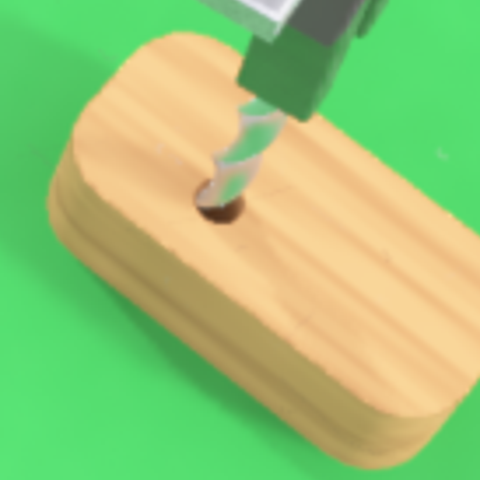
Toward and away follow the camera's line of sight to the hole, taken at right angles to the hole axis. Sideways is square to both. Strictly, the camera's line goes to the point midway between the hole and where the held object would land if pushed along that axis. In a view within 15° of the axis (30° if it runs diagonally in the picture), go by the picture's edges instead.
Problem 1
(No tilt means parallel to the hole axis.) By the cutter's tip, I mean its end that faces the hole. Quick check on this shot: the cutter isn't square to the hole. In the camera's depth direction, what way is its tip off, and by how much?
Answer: Away from the camera, 5°
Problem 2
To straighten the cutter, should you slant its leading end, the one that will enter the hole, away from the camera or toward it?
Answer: toward
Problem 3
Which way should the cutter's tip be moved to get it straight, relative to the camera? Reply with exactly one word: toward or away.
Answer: toward
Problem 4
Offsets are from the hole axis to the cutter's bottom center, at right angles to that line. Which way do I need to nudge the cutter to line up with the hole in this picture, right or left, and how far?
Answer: Right, 0.8 mm
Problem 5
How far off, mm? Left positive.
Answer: 0.8 mm
